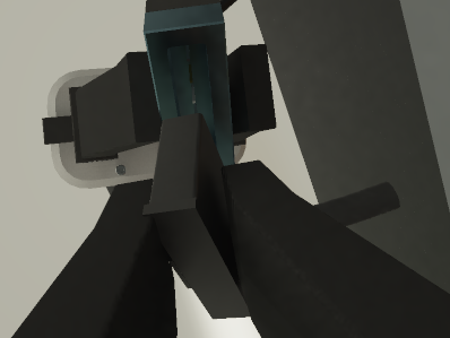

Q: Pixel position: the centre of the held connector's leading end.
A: (209, 176)
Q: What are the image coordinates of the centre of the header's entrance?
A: (195, 115)
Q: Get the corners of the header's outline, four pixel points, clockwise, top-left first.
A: (166, 47), (206, 42), (219, 169), (187, 173)
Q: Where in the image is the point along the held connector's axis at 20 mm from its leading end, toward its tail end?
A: (206, 257)
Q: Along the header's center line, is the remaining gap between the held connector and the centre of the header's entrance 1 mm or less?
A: No
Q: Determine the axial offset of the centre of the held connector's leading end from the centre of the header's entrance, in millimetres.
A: 18 mm
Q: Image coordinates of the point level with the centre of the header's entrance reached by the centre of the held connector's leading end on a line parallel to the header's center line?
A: (204, 127)
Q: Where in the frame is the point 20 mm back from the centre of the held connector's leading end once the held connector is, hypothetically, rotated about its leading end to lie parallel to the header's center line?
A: (217, 251)
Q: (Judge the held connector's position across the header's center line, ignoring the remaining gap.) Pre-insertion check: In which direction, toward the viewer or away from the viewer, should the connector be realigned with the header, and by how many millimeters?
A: Toward the viewer, 4 mm
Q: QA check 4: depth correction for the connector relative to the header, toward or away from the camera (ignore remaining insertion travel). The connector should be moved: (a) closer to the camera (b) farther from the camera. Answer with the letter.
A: a
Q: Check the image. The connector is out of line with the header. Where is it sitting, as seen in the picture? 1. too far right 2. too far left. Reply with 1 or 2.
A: 1
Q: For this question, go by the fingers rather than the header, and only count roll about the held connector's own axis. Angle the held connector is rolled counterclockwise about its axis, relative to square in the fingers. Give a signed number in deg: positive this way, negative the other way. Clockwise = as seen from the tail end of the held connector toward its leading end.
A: 12.0
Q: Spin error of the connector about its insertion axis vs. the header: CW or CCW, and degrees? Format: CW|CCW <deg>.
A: CCW 11.6
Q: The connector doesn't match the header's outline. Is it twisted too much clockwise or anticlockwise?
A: anticlockwise
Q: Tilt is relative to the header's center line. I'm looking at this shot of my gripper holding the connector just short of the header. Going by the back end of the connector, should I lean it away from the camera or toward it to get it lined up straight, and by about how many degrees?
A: Toward the camera, 5.8°
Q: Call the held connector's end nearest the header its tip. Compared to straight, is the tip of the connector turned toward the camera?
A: Yes
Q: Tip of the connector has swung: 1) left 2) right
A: 2
